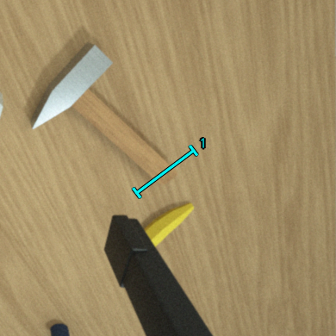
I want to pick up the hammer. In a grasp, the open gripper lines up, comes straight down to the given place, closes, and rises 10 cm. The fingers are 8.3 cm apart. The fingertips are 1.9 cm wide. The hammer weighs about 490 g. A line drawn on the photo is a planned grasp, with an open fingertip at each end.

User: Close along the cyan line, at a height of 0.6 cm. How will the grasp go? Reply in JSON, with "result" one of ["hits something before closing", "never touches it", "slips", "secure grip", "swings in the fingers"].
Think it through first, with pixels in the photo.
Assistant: Open fingertips: [136, 192] and [193, 150]
Way in: clear.
The fingers overlap it by 1.4 cm from their tips.
Width at the pads: 2.3 cm
Once gripped, the pads press on it head-on.
Weight: about 490 g
Center of mass: [75, 89], 16.5 cm horizontally from the middle of where it's gripped
That's more twist than the pads can resist.
Answer: {"result": "swings in the fingers"}
